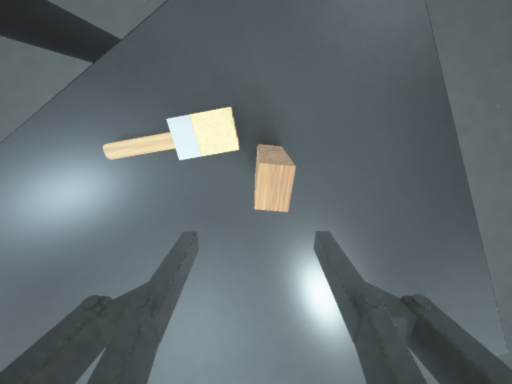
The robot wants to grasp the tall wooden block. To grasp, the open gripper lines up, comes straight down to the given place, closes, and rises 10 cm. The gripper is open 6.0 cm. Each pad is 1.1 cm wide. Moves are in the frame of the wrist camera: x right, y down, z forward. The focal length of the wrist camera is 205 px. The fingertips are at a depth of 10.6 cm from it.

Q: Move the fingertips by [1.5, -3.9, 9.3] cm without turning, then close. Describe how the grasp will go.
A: It's held firmly, and lifts cleanly.

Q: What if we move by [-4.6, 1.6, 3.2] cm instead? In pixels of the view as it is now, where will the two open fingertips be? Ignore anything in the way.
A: [143, 252] and [232, 252]

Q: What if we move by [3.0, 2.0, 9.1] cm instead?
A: [255, 239] and [318, 238]

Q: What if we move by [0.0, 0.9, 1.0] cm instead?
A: [202, 251] and [308, 251]

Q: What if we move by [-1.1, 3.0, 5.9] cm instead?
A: [205, 260] and [280, 259]
